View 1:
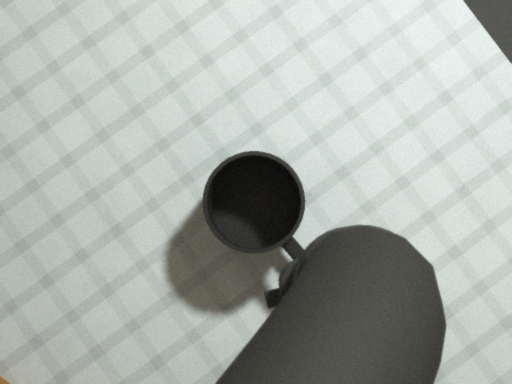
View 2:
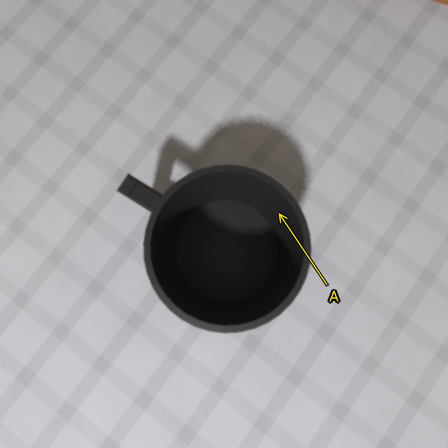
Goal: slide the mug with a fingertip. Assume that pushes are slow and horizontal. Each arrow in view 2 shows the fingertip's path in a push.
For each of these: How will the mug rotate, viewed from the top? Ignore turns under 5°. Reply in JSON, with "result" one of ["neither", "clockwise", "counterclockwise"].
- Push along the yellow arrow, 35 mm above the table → {"result": "counterclockwise"}
